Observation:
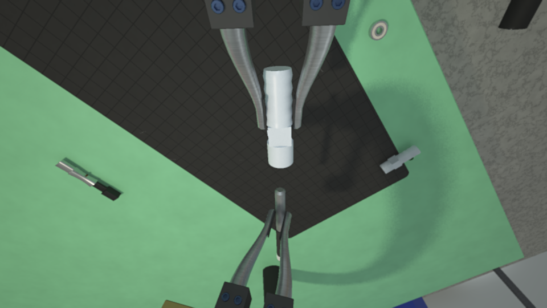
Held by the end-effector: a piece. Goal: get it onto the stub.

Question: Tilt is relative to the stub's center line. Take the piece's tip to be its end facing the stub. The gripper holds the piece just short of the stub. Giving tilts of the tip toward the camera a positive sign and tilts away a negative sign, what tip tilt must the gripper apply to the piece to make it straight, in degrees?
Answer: -7°
